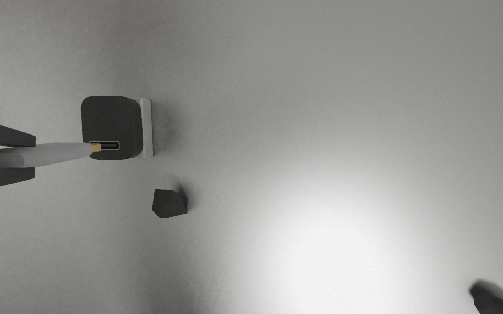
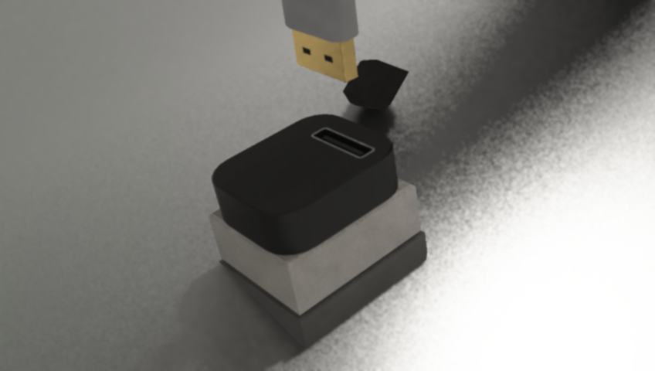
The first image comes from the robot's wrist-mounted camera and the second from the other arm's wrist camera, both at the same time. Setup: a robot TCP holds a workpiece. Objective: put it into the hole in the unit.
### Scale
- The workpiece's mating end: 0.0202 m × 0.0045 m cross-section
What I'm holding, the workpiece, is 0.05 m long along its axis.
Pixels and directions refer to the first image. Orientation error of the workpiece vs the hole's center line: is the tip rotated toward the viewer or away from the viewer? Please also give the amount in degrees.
1 degree toward

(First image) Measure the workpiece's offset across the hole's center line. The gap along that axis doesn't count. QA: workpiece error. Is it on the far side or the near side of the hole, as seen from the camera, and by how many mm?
Near side, 1.0 mm
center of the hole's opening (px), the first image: (104, 145)
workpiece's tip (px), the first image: (84, 147)
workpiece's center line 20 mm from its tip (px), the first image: (59, 151)
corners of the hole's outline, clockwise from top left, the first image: (89, 141), (118, 141), (119, 148), (90, 148)
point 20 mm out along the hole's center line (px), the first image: (84, 147)
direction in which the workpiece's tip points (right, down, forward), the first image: [0.00, -0.15, 0.99]
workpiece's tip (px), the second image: (326, 70)
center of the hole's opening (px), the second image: (342, 142)
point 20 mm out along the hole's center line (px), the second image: (330, 76)
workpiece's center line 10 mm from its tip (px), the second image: (321, 34)
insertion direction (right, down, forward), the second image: [0.16, 0.82, 0.54]
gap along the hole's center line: 21.5 mm
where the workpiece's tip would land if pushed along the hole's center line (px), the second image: (339, 141)
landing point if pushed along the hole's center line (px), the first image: (105, 145)

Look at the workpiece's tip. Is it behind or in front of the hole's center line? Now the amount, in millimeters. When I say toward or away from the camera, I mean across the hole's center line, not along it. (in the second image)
0.8 mm behind

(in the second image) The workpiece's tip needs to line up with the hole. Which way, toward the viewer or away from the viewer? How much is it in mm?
0.8 mm toward
